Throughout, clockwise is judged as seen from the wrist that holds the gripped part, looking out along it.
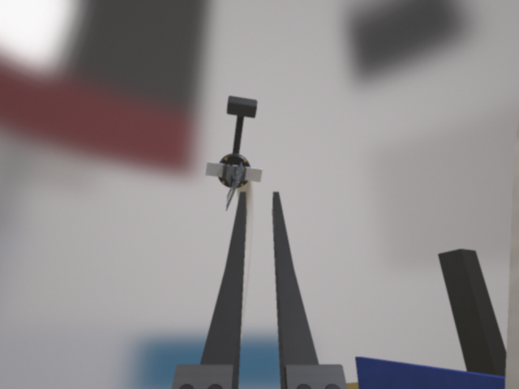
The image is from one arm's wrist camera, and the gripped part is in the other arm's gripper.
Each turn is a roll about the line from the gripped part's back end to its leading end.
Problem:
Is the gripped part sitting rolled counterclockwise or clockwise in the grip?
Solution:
Counterclockwise

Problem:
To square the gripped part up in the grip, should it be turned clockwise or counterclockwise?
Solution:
Clockwise

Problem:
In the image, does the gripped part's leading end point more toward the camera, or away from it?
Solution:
Toward
